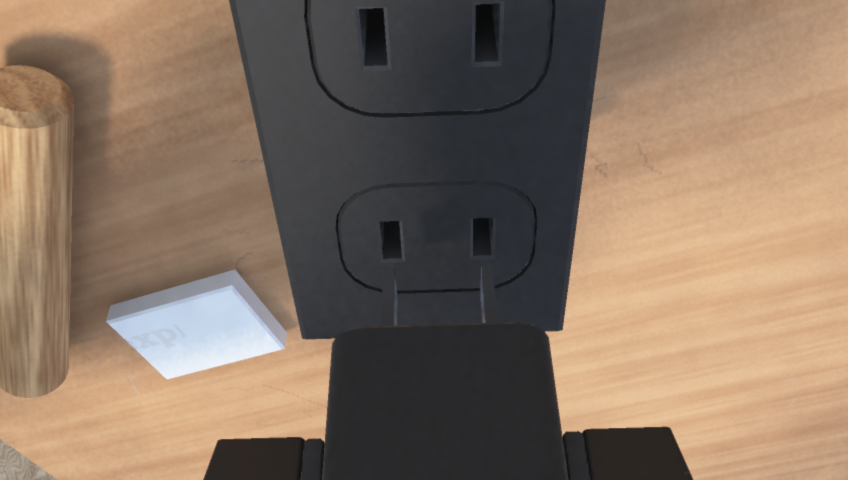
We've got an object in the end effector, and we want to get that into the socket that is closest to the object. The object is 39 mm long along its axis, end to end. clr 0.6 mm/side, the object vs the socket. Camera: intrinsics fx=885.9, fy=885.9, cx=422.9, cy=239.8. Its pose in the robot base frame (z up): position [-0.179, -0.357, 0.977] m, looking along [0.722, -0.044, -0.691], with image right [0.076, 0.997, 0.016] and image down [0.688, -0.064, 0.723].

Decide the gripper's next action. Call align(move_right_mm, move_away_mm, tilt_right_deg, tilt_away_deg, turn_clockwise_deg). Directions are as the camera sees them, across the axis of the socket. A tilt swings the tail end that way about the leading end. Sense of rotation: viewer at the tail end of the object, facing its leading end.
align(0.0, 0.0, 0, 0, 0)

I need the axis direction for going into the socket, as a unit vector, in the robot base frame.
[0.00, 0.00, -1.00]

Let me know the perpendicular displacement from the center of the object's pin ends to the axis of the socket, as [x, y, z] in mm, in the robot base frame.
[0.0, 0.0, 0.0]
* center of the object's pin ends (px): [438, 279]
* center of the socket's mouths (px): [436, 240]
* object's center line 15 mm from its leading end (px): [441, 373]
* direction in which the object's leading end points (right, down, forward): [-0.01, -0.72, 0.69]
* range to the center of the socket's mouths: 12.2 cm
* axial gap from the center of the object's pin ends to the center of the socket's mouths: 7.2 mm
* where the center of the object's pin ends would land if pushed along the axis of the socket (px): [436, 240]
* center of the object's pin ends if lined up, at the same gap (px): [438, 279]
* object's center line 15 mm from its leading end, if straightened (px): [441, 373]
